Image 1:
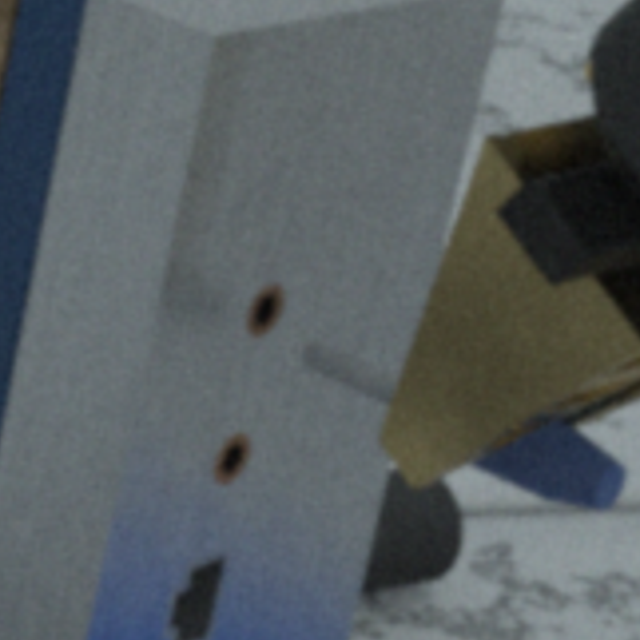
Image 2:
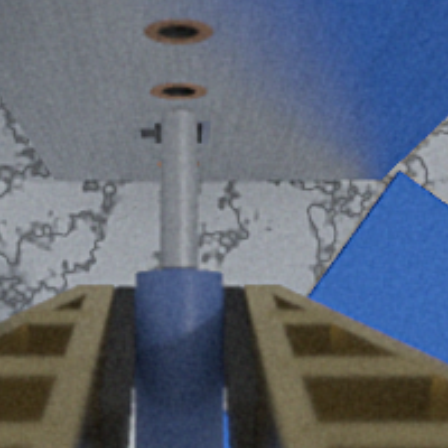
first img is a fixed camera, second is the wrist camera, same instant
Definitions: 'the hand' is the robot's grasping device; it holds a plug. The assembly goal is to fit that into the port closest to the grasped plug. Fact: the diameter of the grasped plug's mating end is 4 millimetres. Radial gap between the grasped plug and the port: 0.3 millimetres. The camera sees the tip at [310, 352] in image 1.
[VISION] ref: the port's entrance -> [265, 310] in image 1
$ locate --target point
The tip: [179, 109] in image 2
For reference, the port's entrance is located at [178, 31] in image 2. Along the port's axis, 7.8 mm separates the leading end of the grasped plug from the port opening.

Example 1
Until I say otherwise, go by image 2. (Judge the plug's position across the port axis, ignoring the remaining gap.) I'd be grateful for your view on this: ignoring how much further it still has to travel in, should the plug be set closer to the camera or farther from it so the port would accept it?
closer
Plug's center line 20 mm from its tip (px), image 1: [440, 410]
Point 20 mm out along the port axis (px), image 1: [393, 366]
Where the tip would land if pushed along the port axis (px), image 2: [179, 41]
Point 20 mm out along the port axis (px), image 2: [178, 215]
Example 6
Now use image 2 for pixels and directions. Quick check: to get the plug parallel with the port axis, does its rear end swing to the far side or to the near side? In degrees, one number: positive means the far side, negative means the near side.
0
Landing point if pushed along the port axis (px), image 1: [261, 330]
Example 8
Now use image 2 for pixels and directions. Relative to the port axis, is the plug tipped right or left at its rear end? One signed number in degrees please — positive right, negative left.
0
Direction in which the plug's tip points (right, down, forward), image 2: [0.00, -0.99, 0.13]
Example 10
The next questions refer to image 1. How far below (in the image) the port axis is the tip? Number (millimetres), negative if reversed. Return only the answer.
2.6
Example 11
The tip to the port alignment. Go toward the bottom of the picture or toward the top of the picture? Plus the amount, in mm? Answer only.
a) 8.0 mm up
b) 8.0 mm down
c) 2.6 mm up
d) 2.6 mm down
c
